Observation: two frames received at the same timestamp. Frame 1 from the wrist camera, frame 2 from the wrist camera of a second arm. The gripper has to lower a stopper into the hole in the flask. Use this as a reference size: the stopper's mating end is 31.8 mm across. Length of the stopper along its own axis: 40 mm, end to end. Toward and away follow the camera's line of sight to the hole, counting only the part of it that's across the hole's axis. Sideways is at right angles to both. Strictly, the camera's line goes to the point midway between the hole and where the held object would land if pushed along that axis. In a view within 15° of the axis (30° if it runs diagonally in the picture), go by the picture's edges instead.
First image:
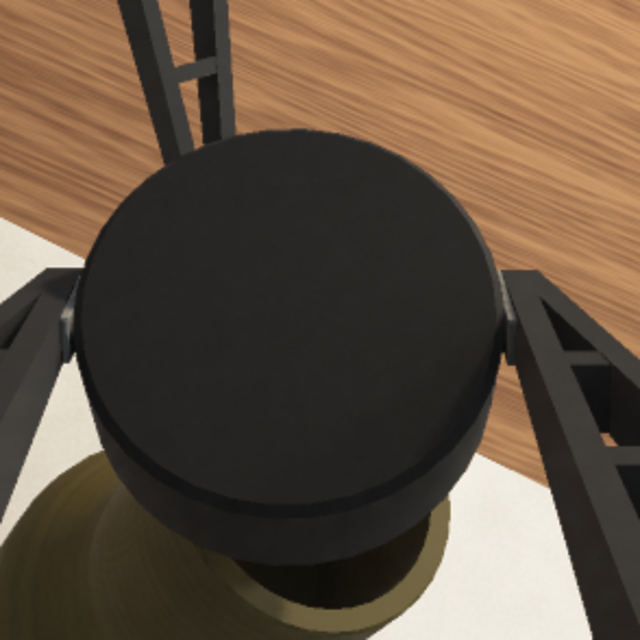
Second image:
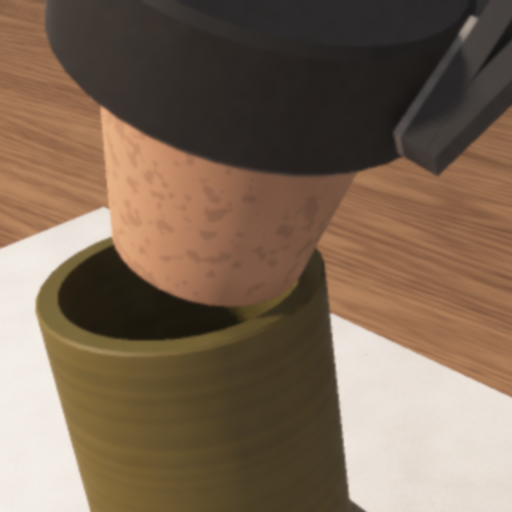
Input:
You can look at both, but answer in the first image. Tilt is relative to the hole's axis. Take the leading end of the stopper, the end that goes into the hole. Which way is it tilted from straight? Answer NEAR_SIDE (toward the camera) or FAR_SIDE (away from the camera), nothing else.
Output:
FAR_SIDE
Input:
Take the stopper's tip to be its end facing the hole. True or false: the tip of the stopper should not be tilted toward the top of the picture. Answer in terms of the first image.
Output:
False
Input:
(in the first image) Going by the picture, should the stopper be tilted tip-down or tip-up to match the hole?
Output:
tip-up
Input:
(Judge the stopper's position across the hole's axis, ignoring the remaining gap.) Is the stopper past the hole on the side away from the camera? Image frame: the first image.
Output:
No
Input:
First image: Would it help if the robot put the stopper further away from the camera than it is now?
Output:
Yes
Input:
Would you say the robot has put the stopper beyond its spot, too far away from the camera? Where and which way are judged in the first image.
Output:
No
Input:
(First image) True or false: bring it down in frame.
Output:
True
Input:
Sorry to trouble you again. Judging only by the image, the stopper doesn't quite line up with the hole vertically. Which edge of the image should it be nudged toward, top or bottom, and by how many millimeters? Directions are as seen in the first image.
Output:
Bottom, 3.9 mm
